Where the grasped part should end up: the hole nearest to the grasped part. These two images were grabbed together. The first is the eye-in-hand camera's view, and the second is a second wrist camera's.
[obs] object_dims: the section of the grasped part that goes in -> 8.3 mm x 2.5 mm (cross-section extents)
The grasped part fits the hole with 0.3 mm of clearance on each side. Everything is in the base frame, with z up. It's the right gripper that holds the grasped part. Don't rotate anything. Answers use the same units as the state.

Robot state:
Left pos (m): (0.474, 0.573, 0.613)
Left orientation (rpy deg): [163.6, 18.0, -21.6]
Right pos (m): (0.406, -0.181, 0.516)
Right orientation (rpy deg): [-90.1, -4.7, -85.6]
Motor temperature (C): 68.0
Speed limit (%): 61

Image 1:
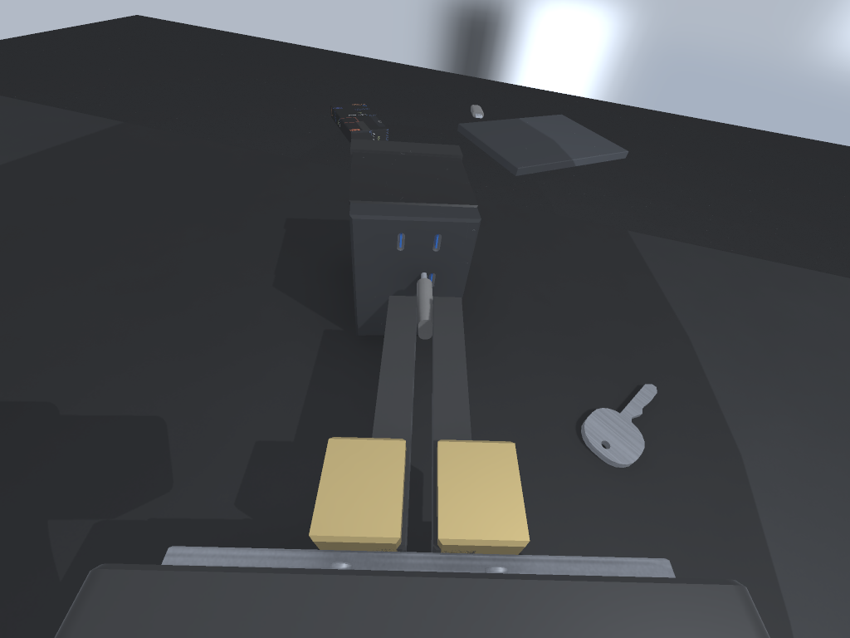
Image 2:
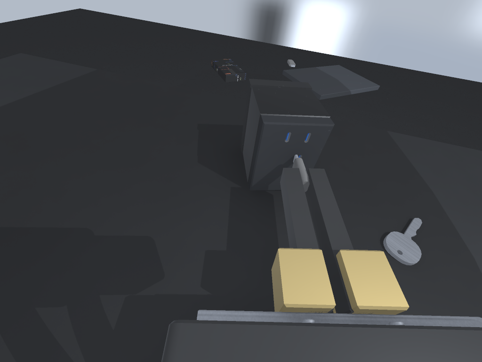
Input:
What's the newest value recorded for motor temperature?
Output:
68.0 C
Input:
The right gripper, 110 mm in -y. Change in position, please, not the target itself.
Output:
(0.000, -0.110, 0.000)
